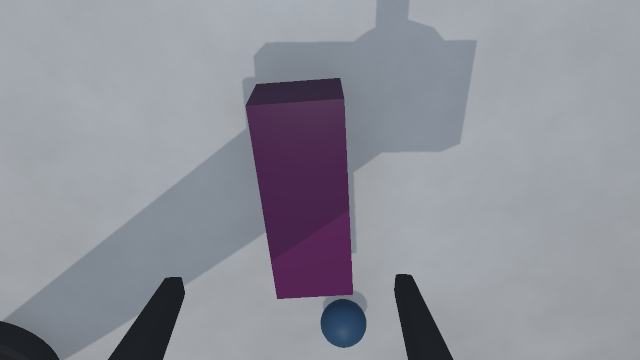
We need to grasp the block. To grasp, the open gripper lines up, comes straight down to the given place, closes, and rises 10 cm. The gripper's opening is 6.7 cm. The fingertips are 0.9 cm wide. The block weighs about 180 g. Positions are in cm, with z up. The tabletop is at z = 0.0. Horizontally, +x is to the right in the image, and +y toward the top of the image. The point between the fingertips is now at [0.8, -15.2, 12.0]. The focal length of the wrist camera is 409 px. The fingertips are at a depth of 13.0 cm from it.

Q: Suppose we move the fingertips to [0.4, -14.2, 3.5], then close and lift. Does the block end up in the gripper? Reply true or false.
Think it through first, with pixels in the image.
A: Open fingertips: [222, 149] and [360, 147]
Their height above the table: 3.5 cm
Way in: clear.
The fingers overlap it by 0.3 cm from their tips.
Width at the pads: 4.5 cm
Once gripped, the pads press on it about 5° from head-on.
Weight: about 180 g
Center of mass: [306, 194], 3.6 cm horizontally from the middle of where it's gripped
The pads can hold that.
Answer: true

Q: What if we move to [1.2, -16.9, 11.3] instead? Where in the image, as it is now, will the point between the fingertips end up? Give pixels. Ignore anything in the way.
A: [304, 308]

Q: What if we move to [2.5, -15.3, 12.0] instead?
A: [342, 287]
